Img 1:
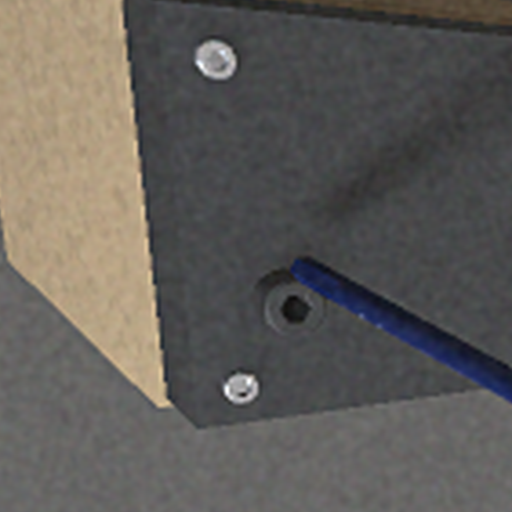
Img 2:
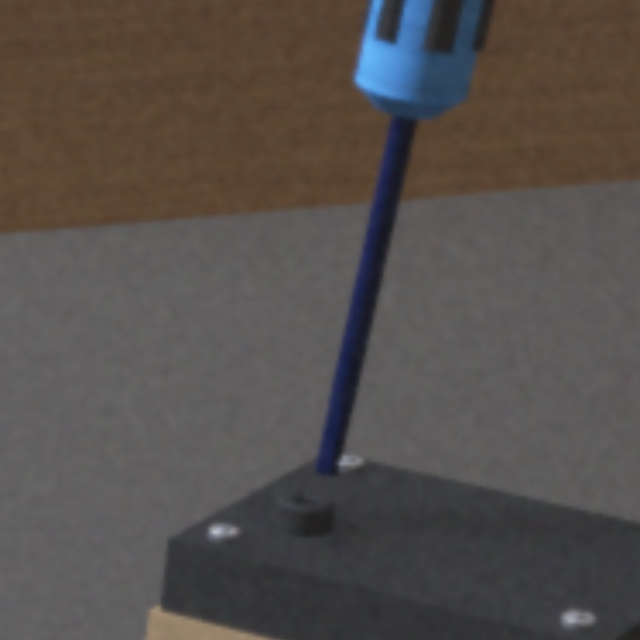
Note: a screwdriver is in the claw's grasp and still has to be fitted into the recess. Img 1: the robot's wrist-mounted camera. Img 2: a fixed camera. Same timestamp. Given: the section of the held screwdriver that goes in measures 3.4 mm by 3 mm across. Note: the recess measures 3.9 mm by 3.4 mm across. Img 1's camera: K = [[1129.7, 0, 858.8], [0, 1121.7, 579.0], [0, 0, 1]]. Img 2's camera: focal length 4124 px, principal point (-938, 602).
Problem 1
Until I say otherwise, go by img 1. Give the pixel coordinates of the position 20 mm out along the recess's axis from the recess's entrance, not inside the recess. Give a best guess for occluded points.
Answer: (373, 365)
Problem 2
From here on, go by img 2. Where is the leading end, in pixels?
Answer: (326, 472)
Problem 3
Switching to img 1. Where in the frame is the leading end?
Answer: (302, 268)
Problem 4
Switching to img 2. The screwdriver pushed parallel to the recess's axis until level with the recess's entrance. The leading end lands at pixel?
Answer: (323, 488)
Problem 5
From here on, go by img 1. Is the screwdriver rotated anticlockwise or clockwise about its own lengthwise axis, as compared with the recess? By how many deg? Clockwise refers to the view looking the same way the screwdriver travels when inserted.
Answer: Can't tell exactly from this view: somewhere between 17° clockwise and 17° anticlockwise. I'd look again from closer, or from another side.
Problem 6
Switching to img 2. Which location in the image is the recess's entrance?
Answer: (305, 499)
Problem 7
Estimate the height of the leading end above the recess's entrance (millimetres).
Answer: 2 mm
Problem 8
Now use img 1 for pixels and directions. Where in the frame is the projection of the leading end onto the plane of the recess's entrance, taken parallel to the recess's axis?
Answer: (294, 262)
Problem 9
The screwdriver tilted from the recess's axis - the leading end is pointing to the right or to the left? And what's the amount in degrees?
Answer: Left, 5°
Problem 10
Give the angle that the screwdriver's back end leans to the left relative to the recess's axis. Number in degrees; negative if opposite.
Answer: -5
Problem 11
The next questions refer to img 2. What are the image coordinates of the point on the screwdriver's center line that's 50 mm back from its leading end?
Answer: (403, 125)
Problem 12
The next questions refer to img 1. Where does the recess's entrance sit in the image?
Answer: (297, 309)
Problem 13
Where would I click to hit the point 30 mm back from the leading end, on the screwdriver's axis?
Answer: (445, 348)
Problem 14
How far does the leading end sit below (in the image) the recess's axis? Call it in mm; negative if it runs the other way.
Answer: -6
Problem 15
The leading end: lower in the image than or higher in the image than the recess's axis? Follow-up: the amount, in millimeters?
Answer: Higher, 6 mm
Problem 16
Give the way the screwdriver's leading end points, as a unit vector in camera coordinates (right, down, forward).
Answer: [-0.77, -0.43, 0.47]
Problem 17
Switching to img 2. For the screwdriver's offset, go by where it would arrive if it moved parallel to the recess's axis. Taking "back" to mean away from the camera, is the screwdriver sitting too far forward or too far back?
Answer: too far back
